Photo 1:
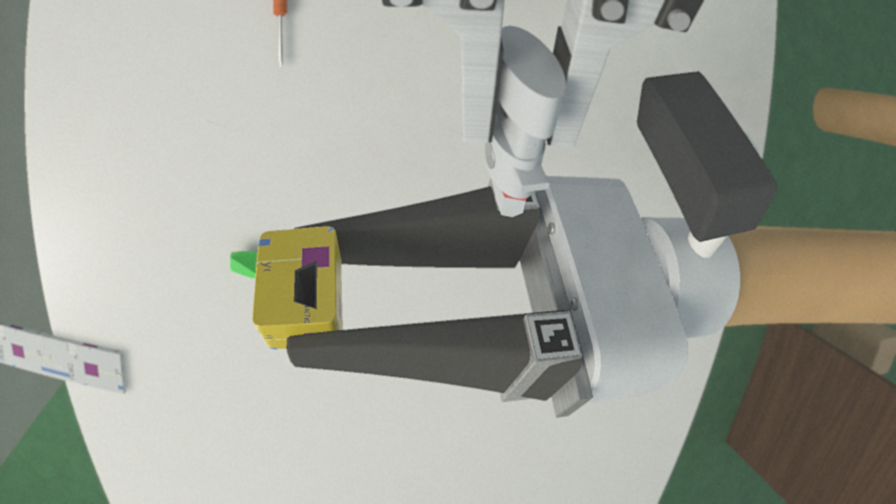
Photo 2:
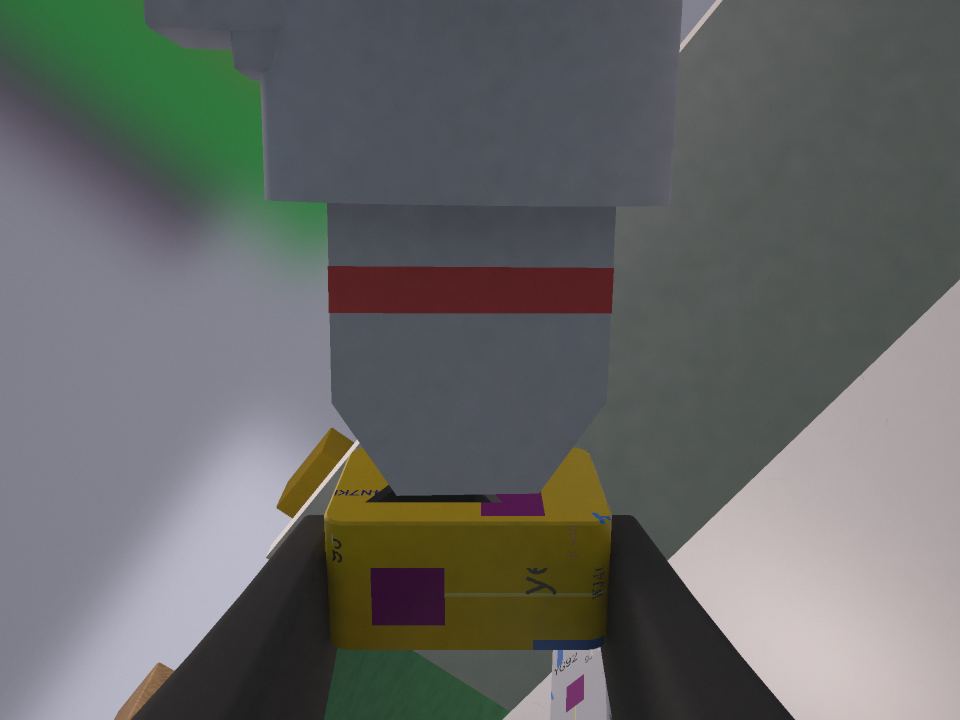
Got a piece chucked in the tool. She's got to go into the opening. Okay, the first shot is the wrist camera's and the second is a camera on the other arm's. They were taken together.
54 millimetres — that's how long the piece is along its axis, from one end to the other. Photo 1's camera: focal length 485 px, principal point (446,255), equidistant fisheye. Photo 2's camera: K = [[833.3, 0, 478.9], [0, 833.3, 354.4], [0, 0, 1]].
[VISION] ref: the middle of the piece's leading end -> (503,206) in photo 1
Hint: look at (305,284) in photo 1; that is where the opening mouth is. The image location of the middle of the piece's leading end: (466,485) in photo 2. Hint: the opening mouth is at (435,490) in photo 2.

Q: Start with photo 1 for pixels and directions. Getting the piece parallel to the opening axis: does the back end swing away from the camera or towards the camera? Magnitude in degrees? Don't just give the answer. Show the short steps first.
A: If it were straight, the piece would be seen about 41° from end-on
It's seen about 41° from end-on
Its back end leans 41 - 41 = 0°
So: 0°
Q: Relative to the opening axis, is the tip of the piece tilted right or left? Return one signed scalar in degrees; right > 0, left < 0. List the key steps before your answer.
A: Tip at (503,206)
50 mm back along its center line: (527,70)
If it were straight, that would be at (537,72)
The difference has a component of 8.8 px left
At about 4.14 px/mm, that's 8.8 / 4.14 = 2.1 mm
Its back end leans asin(2.1 / 50) = 2° that way, so its tip points right
So: 2
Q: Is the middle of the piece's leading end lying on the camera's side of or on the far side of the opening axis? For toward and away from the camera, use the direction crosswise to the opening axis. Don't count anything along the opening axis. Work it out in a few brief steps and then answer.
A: Photo 1: tip at (503,206), opening at (305,284)
Photo 2: tip at (466,485), opening at (435,490)
Let g be the gap along the axis, d the offset away from photo 1's camera, and s the offset to the right in photo 1
s ≈ 64.2 mm
In photo 1 it looks 2.8 mm out along the axis: 0.53 g + 0.79 d - 0.31 s = 2.8
In photo 2 it looks 0.3 mm out along the axis: 0.92 g - 0.05 d - 0.4 s = 0.3
Solving: g = 28.8 mm, d = 9.4 mm
So: Far side
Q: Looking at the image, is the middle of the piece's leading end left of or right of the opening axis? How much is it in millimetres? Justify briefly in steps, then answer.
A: Tip at (503,206), opening at (305,284)
Gap along the axis ≈ 28.4 mm
Pushed straight in, it lands at (490,257)
Its miss has a component of 187.5 px right
Scale that way ≈ 2.92 px/mm
Offset = 187.5 / 2.92 = 64.2 mm
So: Right, 64.2 mm
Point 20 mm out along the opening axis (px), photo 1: (294,251)
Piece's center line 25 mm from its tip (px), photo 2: (471,57)
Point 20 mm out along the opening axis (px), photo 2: (433,357)
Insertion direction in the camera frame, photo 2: [0.00, 0.97, 0.25]
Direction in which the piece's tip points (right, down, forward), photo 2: [-0.01, 0.98, 0.20]
